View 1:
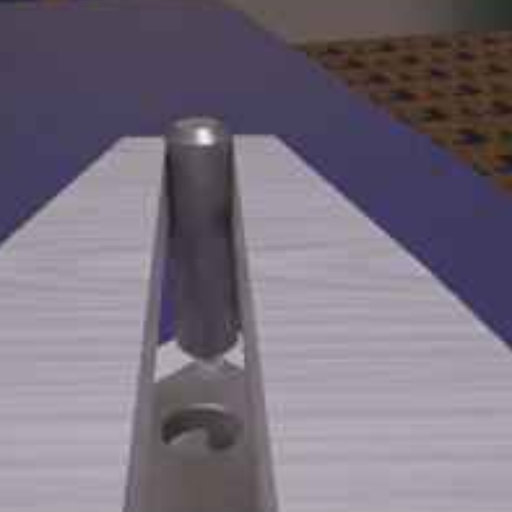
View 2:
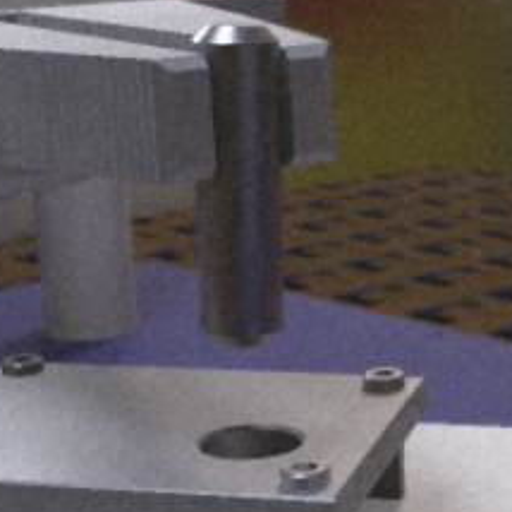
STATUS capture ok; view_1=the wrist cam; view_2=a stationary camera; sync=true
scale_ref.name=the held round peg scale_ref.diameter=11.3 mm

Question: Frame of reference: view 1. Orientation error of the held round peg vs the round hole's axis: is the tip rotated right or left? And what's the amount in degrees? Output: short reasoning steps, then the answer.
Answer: Tip at (207, 349)
30 mm back along its center line: (199, 192)
If it were straight, that would be at (203, 194)
The difference has a component of 3.5 px left
At about 5.83 px/mm, that's 3.5 / 5.83 = 0.6 mm
Its top leans asin(0.6 / 30) = 1° that way, so its tip points right
Final answer: 1° right
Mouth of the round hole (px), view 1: (202, 428)
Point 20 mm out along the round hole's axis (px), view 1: (199, 330)
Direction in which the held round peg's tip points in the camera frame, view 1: [0.04, 0.97, 0.23]
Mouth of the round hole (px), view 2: (251, 441)
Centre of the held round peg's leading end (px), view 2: (242, 340)
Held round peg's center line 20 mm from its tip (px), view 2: (239, 194)
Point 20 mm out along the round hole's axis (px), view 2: (244, 301)
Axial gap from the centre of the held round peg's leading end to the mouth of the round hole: 15.1 mm
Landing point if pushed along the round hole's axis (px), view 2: (247, 446)
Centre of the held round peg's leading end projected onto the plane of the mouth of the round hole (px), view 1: (209, 422)
